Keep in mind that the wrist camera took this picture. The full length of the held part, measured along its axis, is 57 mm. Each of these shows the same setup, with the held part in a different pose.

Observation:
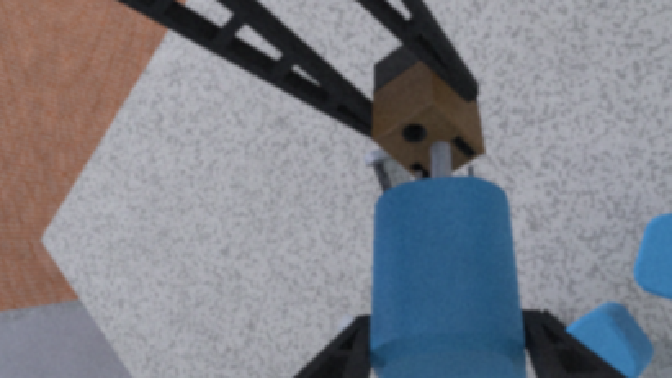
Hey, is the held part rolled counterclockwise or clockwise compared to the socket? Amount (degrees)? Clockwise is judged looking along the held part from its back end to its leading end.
clockwise, 31 deg
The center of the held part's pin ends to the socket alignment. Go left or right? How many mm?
left, 2.9 mm
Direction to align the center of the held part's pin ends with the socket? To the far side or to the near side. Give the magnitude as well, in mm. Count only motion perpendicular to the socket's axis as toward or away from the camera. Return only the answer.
near side, 3.8 mm
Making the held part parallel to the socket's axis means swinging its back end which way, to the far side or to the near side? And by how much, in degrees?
near side, 8 deg

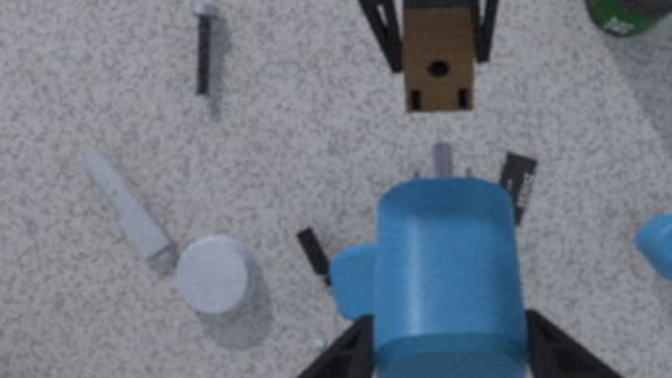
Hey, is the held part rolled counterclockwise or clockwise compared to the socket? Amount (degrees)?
0 deg
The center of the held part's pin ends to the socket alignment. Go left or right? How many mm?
0.0 mm
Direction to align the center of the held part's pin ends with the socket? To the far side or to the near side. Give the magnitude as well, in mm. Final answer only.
0.0 mm
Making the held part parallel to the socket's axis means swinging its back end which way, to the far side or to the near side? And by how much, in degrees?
0 deg
